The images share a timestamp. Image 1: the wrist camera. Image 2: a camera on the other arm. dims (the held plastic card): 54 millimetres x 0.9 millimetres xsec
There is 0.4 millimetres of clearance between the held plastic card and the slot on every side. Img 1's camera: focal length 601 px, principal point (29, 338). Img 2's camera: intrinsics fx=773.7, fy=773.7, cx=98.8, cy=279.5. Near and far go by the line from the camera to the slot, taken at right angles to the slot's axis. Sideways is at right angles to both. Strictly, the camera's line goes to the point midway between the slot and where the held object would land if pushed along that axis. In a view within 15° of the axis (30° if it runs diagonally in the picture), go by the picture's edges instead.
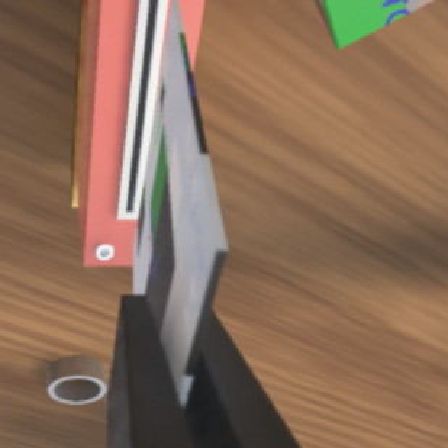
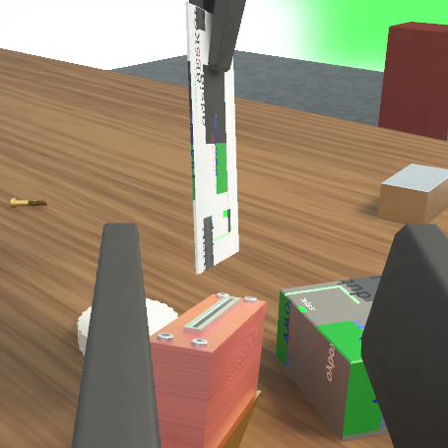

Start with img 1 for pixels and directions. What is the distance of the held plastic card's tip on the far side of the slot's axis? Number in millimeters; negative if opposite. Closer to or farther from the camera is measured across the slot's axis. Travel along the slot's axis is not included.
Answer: 0
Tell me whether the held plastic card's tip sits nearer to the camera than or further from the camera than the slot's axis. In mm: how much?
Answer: 0 mm
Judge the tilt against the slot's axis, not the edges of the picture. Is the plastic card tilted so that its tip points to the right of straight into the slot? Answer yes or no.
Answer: yes
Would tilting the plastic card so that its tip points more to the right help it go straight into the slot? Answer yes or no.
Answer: no
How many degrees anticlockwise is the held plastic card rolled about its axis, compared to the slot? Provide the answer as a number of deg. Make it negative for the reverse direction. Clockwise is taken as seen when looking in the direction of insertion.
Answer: -1
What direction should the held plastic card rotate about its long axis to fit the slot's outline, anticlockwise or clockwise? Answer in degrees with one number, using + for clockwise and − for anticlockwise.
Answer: -1
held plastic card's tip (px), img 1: (152, 137)
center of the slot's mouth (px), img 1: (141, 108)
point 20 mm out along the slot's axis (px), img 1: (153, 142)
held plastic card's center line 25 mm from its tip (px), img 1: (154, 193)
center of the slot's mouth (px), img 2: (214, 311)
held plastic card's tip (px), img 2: (219, 262)
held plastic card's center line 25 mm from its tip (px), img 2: (216, 192)
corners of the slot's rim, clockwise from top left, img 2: (191, 326), (229, 297), (233, 298), (196, 326)
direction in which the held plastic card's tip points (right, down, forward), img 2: [0.06, 0.98, 0.16]
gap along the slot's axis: 18 mm
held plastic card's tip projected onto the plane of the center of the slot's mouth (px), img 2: (214, 310)
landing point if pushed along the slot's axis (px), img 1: (141, 107)
